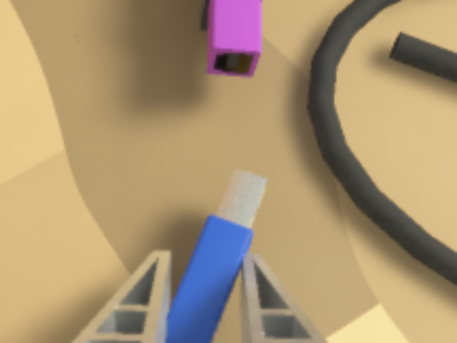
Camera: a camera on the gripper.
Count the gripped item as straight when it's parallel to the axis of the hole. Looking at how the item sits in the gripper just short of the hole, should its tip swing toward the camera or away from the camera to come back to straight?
Its tip should swing 3.1° toward the camera.
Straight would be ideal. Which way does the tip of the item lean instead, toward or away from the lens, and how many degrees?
Away from the lens, 3.1°
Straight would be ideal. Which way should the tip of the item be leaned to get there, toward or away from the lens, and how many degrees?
Toward the lens, 3.1°
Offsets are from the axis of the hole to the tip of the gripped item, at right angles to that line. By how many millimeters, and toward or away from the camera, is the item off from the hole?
2.5 mm away from the camera.
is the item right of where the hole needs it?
yes
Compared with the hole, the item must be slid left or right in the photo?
Left
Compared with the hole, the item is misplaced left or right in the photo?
Right
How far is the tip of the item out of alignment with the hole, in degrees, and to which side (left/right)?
19.7 degrees, right
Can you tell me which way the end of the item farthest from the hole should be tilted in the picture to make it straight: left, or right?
Right
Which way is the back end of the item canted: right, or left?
It's canted left.
